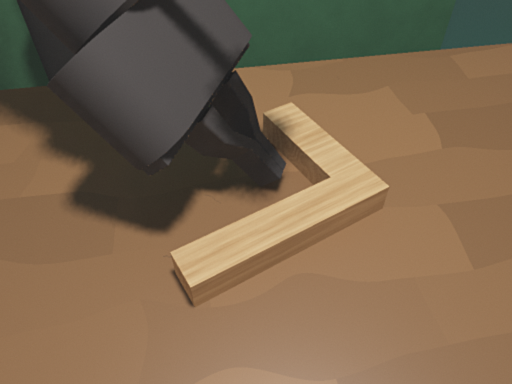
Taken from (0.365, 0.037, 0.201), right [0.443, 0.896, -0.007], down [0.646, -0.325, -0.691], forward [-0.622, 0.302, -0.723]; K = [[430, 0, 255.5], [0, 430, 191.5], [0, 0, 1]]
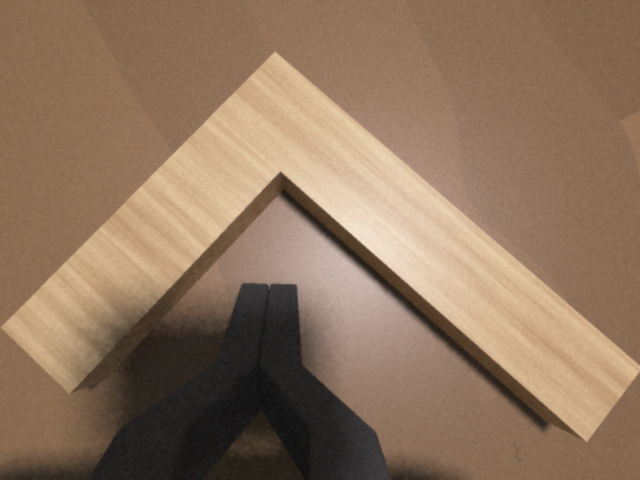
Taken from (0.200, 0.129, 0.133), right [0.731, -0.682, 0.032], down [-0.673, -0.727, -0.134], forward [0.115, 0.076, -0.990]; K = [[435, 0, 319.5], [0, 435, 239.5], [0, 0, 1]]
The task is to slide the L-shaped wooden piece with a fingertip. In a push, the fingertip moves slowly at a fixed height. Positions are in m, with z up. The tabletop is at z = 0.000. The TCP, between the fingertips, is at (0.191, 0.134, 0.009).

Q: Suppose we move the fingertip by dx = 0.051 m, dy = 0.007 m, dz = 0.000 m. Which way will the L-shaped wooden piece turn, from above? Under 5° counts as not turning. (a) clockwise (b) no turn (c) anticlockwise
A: b

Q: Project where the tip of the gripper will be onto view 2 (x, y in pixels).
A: (383, 172)

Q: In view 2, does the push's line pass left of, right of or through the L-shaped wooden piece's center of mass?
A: Through it

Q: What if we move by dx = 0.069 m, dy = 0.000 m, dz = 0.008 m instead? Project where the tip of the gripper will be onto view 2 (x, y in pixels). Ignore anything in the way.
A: (450, 139)
